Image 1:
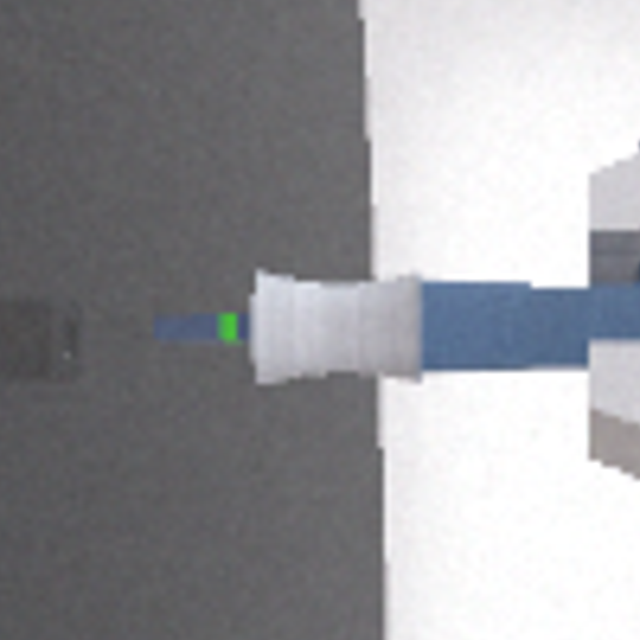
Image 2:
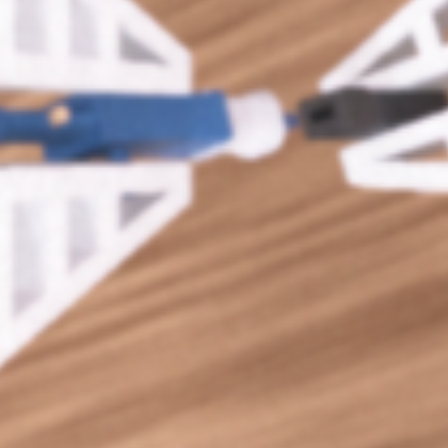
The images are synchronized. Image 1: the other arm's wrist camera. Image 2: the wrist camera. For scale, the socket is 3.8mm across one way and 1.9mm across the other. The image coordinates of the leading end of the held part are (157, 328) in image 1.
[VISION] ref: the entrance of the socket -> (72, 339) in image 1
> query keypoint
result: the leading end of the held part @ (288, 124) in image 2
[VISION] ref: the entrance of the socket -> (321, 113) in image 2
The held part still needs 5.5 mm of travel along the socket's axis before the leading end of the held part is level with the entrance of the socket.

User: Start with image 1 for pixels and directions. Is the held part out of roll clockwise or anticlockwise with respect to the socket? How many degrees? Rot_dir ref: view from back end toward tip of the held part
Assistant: Unclear from this view: somewhere between 13° clockwise and 28° anticlockwise. I'd look again from closer, or from another side.
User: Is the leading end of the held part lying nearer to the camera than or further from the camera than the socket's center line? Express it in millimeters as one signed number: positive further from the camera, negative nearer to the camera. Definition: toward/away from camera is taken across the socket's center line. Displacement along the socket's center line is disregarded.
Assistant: 1.9
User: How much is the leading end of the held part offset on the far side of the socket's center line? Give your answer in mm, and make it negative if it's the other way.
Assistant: 1.9
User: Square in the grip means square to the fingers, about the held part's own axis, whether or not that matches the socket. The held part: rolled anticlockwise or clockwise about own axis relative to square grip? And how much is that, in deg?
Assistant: Hard to tell from this view: somewhere between 7° anticlockwise and 49° anticlockwise. A closer look or another angle would help.
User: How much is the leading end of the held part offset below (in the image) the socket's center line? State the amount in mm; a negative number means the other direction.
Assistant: -0.8
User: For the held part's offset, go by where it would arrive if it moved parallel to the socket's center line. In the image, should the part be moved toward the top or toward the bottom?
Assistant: Bottom
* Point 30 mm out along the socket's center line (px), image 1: (524, 343)
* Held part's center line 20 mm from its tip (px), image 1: (456, 328)
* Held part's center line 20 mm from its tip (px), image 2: (188, 125)
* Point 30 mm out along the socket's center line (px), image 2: (175, 110)
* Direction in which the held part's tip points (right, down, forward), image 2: [0.59, 0.01, 0.81]
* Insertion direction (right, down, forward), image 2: [0.58, 0.03, 0.81]
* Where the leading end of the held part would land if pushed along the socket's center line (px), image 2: (311, 124)
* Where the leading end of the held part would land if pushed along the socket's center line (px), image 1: (78, 328)
